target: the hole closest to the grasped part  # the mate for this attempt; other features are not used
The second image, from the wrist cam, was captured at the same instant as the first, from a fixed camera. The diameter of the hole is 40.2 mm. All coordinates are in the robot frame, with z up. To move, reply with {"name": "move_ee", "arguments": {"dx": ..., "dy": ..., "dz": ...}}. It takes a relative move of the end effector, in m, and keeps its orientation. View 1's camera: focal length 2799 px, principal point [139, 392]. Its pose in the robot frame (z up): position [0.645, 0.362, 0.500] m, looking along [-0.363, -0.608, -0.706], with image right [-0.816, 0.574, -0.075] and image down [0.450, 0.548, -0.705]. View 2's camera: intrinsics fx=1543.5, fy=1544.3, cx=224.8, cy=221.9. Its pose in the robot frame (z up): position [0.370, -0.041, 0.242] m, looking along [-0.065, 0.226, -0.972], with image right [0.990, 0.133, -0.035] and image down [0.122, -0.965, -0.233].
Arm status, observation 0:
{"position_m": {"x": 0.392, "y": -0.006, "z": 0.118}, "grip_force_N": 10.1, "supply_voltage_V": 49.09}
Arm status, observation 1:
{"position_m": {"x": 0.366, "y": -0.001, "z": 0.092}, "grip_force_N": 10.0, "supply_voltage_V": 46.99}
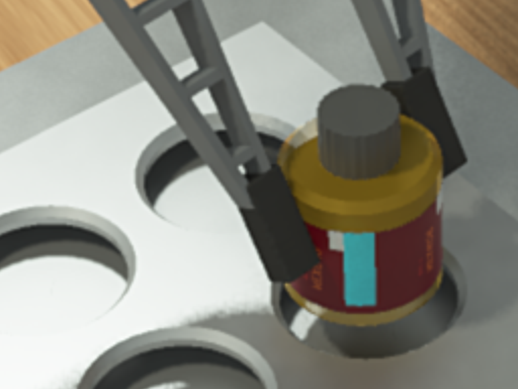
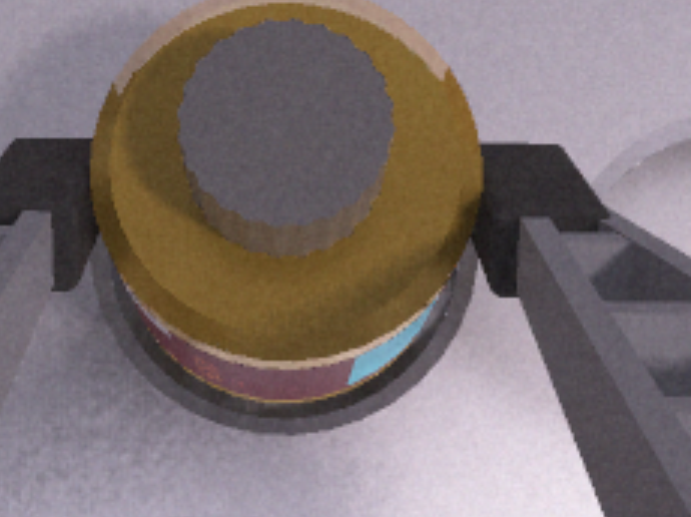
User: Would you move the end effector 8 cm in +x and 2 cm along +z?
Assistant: {"name": "move_ee", "arguments": {"dx": 0.080, "dy": 0.000, "dz": 0.020}}
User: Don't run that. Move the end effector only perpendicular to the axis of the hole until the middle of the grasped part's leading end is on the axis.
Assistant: {"name": "move_ee", "arguments": {"dx": 0.000, "dy": 0.001, "dz": 0.000}}
